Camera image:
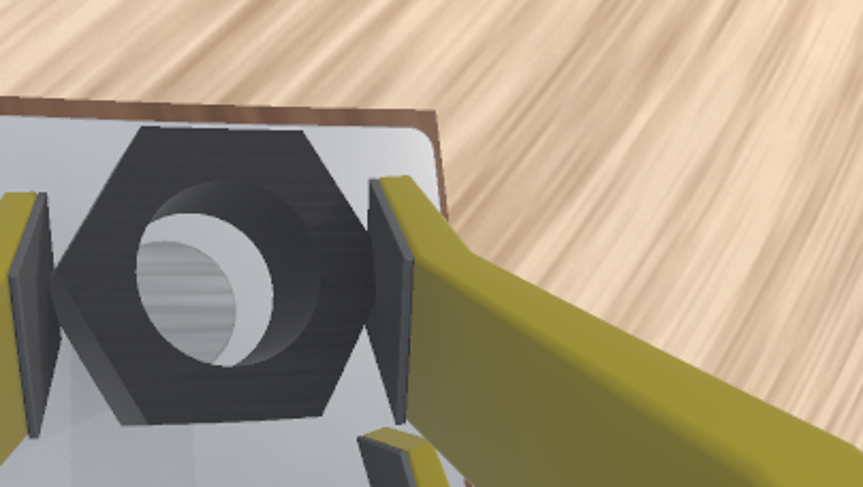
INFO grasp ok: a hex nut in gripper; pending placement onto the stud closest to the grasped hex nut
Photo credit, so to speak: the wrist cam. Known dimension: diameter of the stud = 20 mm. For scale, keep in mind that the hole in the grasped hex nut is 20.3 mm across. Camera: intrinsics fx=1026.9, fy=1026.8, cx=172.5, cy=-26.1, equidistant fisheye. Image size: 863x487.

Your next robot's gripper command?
It's lined up and straight, so guide it straight on.

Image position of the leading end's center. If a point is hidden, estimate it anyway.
(193,293)

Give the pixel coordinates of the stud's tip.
(168,308)

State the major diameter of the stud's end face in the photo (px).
133 px

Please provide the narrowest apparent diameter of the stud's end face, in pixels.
128 px

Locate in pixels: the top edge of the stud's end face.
(168,243)

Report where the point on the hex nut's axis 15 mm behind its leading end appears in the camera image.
(225,274)

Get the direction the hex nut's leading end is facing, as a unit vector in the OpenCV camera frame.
[-0.21, 0.43, 0.88]

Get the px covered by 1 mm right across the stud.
7.3

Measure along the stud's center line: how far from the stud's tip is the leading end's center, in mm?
Can't tell exactly from nearly end-on: probably 3 to 18 mm. A side view would help.

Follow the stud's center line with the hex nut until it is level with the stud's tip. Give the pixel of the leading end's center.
(168,308)
